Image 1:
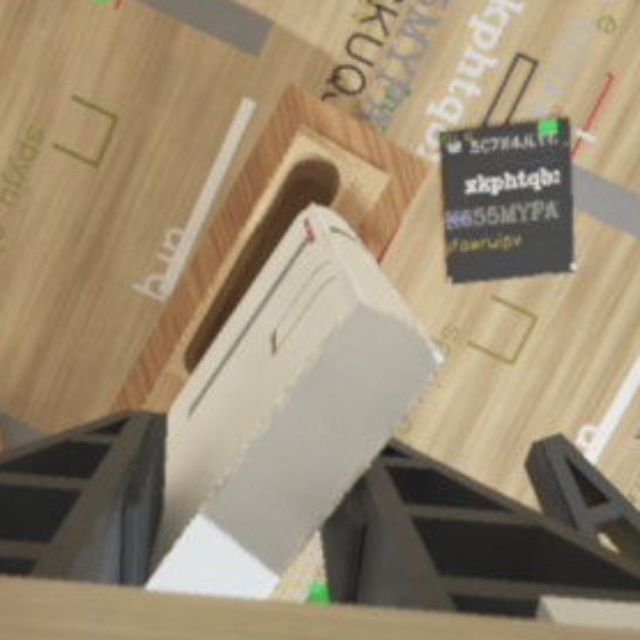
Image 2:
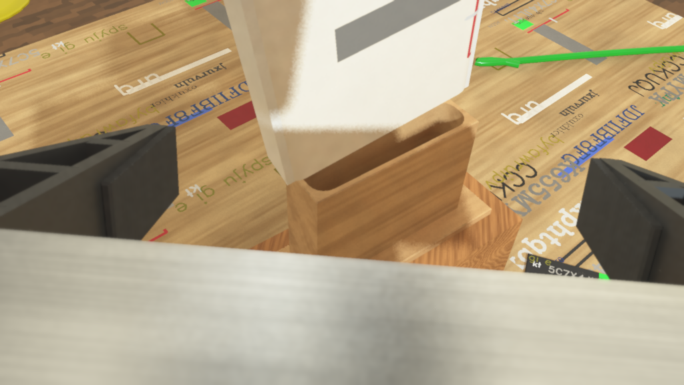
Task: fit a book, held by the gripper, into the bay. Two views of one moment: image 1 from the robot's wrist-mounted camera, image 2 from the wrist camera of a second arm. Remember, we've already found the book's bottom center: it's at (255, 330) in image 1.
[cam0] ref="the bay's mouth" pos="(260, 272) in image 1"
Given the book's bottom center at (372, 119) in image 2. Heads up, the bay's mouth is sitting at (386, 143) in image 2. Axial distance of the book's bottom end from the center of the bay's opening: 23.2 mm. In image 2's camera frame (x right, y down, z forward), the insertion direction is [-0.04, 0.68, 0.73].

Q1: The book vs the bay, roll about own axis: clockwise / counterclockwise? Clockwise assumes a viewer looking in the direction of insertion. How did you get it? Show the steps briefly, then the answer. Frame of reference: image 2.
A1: Across its bottom, its midline runs from (277, 170) to (459, 72)
Matched to the bay, that would run from (281, 176) to (454, 68)
So it's rolled about 4° clockwise
So: Clockwise
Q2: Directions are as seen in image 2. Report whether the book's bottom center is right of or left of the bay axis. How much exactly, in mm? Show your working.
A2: Bottom at (372, 119), bay at (386, 143)
Gap along the axis ≈ 23.2 mm
Pushed straight in, it lands at (367, 171)
Its miss has a component of 16.0 px left
Scale that way ≈ 2.86 px/mm
Offset = 16.0 / 2.86 = 5.6 mm
So: Left, 5.6 mm
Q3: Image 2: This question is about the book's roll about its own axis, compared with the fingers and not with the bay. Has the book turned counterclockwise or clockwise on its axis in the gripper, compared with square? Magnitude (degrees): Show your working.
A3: Across its bottom, its midline runs from (277, 170) to (459, 72)
Square in the fingers, that would run from (319, 204) to (417, 47)
So it's rolled about 30° clockwise
So: Clockwise, 30°
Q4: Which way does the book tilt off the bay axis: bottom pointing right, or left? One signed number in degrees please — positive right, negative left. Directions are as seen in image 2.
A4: 3
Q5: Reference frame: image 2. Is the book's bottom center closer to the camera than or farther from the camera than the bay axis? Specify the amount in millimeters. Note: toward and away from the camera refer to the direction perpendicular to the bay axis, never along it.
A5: Closer, 15.2 mm
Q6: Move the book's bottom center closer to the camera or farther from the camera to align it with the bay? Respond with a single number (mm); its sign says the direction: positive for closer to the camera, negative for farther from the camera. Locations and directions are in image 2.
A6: -15.2
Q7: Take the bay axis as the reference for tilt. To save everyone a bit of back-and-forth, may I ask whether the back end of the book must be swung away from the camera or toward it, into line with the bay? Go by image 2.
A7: Away
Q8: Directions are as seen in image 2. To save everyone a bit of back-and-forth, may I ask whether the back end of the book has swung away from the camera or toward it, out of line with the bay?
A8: Toward
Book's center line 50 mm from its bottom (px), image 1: (253, 383)
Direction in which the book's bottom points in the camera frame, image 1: [0.07, -0.38, 0.92]
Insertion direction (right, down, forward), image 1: [0.08, -0.16, 0.98]
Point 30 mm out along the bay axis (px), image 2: (394, 74)
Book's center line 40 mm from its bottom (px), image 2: (370, 25)
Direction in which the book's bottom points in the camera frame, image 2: [0.05, 0.51, 0.86]
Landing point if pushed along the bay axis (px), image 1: (257, 331)
